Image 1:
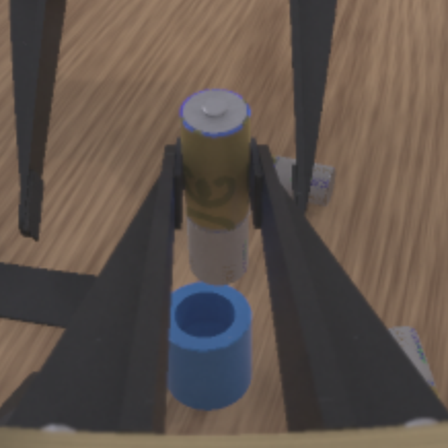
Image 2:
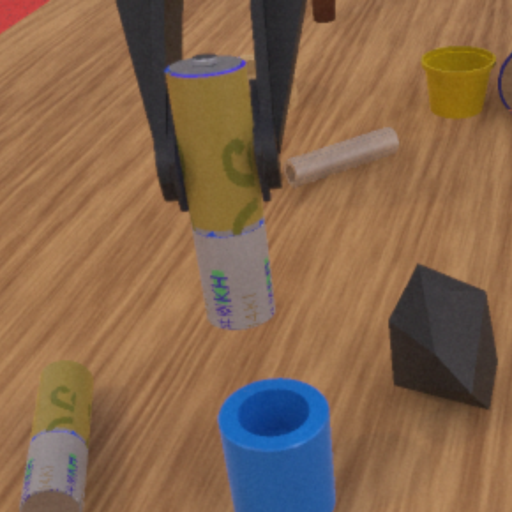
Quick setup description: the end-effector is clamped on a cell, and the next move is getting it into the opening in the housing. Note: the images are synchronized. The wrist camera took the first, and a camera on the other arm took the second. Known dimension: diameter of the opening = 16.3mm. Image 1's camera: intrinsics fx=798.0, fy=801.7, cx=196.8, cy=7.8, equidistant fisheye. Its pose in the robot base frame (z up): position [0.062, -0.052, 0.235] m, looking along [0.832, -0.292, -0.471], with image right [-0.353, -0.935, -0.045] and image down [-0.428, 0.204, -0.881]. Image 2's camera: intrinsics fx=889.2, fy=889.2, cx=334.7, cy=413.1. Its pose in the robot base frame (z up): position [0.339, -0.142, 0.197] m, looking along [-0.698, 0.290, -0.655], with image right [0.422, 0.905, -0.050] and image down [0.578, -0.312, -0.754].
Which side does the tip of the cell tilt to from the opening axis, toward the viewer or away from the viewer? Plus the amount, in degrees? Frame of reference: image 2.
6 deg toward

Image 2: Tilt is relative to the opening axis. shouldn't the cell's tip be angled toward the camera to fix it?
no

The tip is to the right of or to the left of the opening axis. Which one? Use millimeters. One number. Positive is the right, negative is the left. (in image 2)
-4.0

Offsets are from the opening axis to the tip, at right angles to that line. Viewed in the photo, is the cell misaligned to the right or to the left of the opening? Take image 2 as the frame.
Left

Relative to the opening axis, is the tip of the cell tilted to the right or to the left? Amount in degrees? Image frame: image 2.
0 deg

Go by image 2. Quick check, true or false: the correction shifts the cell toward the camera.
True

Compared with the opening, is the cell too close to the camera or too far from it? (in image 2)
Too far
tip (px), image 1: (218, 263)
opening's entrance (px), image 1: (204, 314)
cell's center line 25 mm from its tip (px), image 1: (217, 194)
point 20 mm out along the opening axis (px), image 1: (201, 263)
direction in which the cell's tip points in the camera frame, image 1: [0.03, 0.82, 0.57]
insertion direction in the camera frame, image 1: [0.04, 0.88, 0.47]
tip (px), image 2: (241, 314)
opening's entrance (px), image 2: (273, 412)
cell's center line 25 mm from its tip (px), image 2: (224, 199)
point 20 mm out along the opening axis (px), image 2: (264, 339)
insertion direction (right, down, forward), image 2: [0.05, 0.75, 0.66]
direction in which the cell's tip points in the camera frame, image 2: [0.07, 0.82, 0.57]
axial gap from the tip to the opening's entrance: 24.1 mm
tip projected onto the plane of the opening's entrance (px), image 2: (254, 402)
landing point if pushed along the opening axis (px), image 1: (221, 325)
